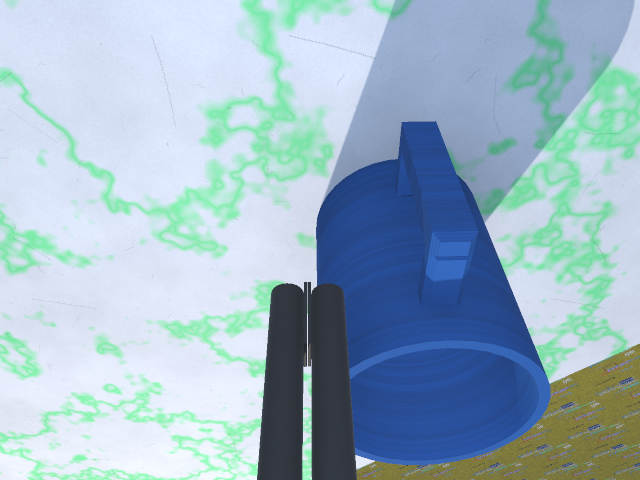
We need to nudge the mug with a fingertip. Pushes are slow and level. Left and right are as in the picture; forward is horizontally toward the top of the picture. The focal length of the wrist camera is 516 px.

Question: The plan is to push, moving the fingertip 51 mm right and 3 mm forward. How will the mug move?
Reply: It slides, and turns clockwise by about 30° (seen from above).
